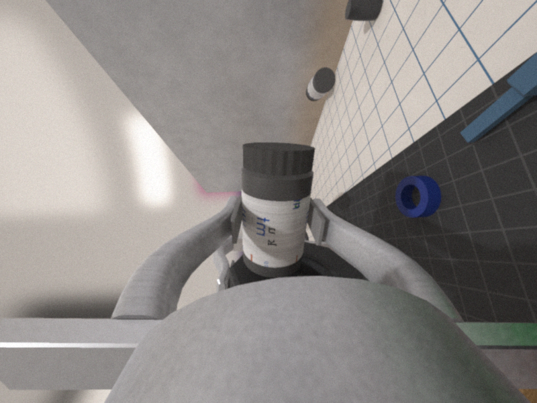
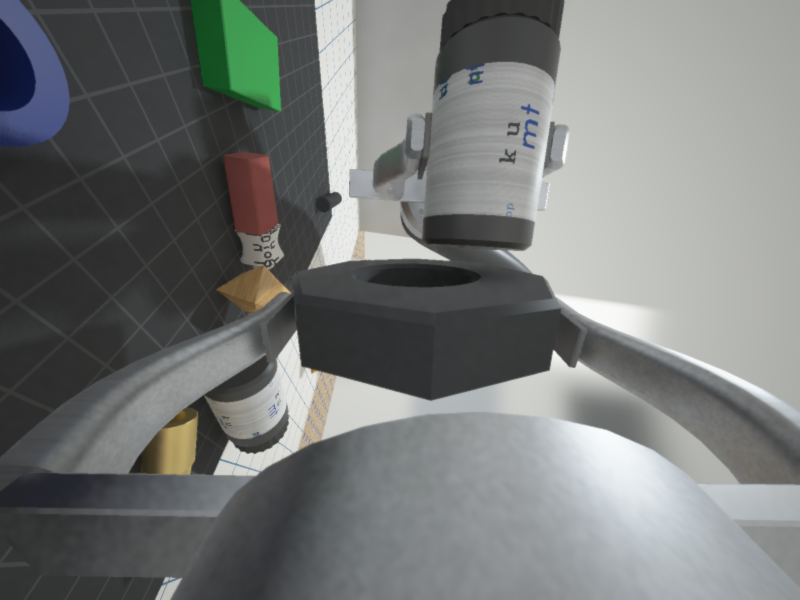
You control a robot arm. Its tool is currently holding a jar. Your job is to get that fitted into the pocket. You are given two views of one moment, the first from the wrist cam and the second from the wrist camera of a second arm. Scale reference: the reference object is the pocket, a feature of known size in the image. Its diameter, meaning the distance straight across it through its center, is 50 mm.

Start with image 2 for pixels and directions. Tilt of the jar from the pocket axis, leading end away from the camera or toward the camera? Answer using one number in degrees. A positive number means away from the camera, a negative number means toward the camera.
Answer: -6.1

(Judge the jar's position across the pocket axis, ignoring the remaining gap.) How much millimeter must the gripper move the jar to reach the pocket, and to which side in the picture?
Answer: 24 mm to the left

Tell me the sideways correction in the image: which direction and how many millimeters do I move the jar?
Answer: Left, 24 mm

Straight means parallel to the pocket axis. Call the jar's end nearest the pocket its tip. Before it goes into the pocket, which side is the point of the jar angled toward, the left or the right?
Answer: It's angled toward the left.

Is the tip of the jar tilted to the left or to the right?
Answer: The tip is tilted to the left.

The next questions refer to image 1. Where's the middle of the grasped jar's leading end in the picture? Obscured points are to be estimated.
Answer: (272, 257)

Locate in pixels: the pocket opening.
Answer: (301, 271)

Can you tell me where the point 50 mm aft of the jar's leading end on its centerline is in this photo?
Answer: (275, 194)

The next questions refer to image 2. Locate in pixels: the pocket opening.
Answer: (414, 272)

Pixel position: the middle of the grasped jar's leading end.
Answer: (473, 247)

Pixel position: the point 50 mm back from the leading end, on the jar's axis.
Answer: (488, 113)

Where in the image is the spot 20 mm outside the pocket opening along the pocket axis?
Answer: (416, 223)

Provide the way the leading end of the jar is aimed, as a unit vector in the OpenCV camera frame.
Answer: [-0.07, 0.98, 0.18]

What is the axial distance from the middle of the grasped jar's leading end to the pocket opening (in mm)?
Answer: 11 mm

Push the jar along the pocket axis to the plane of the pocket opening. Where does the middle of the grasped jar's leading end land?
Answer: (471, 273)

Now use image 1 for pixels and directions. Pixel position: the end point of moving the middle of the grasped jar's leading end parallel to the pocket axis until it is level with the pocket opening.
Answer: (271, 269)

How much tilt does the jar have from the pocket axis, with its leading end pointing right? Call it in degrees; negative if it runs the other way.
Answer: 1.7

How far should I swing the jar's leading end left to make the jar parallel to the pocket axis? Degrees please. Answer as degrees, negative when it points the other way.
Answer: 1.7

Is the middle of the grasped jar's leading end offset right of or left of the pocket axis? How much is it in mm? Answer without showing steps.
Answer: left, 23 mm
